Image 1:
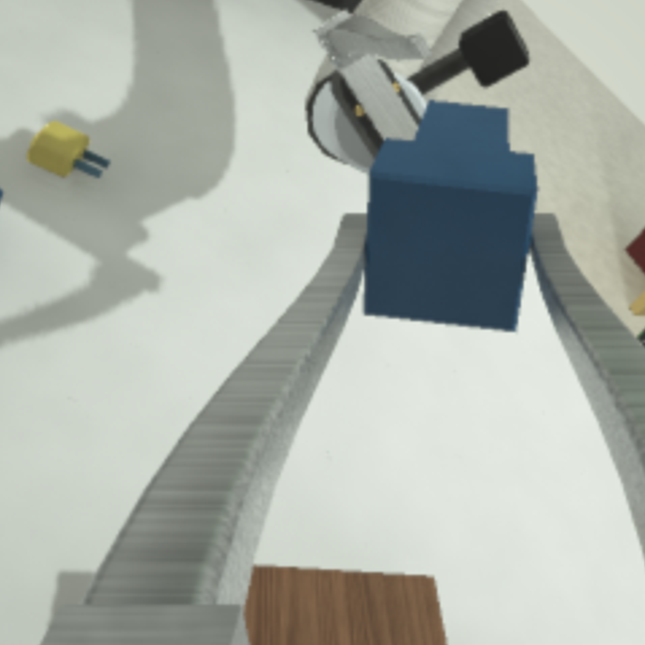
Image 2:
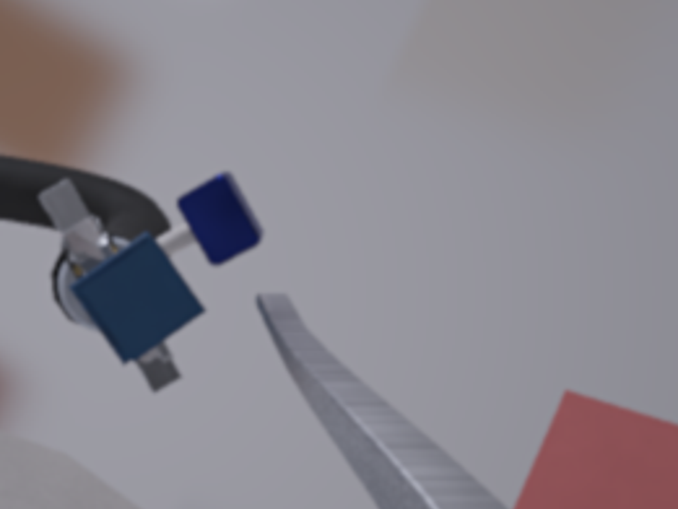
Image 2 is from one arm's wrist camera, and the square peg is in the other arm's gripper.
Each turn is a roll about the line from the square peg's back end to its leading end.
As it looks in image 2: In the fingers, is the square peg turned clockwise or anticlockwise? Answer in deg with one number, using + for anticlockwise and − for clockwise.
5
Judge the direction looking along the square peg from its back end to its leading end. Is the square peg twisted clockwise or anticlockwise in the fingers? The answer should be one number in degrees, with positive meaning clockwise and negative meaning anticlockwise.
5
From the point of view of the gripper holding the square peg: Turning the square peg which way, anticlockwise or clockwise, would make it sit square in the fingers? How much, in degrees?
5° anticlockwise
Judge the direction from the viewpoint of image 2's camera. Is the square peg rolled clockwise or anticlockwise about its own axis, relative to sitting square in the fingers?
anticlockwise
